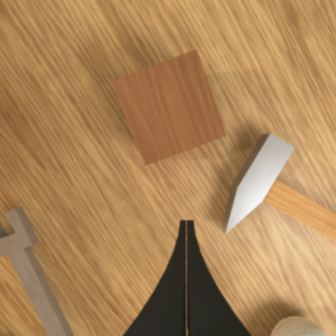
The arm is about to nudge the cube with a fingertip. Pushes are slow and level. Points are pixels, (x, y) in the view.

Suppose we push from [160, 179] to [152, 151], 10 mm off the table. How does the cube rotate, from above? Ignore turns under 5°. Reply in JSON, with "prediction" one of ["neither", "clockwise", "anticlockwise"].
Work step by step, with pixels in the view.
In the view, it goes mostly up.
The center of mass is at [172, 114]. Projected to the push's height, it's at [174, 118].
The push's line passes left of the center of mass.
Pushing up, left of the center of mass, turns it clockwise.
Answer: {"prediction": "clockwise"}
